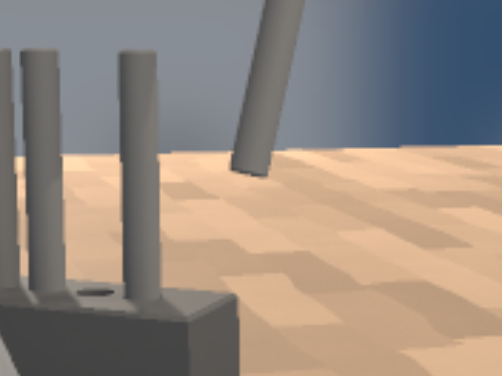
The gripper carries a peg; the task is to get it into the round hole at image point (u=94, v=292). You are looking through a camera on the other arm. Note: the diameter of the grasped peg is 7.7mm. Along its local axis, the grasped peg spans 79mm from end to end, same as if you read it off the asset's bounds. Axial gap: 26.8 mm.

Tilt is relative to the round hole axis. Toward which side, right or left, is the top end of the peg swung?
right

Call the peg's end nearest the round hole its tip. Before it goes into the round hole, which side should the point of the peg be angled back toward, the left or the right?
It should be angled back toward the right.

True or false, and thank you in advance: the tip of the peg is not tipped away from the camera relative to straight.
True

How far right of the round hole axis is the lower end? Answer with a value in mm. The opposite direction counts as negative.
+31.0

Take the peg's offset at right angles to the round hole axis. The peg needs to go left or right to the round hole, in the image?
Left

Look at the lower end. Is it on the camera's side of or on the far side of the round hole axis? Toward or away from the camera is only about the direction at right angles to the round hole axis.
camera's side

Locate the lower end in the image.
[247, 174]

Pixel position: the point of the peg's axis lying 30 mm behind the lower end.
[280, 22]

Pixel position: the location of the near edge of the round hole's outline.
[93, 296]

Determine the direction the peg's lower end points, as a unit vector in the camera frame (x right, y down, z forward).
[-0.21, 0.98, 0.02]

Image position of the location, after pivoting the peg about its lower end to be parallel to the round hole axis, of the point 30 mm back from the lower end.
[247, 16]

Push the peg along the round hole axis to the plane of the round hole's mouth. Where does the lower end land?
[248, 309]
